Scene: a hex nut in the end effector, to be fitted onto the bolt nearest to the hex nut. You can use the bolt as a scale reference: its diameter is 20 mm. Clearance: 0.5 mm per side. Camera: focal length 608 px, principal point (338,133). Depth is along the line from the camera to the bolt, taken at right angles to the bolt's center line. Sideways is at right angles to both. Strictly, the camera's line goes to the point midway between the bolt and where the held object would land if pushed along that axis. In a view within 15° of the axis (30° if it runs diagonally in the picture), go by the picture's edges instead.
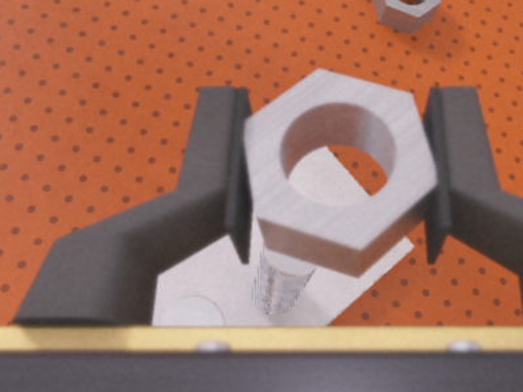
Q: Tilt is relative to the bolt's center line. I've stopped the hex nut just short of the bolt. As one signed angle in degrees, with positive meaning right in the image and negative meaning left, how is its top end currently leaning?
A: -11°
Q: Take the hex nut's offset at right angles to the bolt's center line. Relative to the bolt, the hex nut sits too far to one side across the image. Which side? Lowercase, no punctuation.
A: right
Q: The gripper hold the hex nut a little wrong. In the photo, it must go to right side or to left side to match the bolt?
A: Left side
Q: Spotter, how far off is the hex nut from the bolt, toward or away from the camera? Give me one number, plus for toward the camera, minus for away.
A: +8.5 mm
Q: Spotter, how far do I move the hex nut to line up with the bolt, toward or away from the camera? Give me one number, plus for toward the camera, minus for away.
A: -8.5 mm
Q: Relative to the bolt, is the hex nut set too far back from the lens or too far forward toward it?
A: Too far forward toward the lens, 8.5 mm.
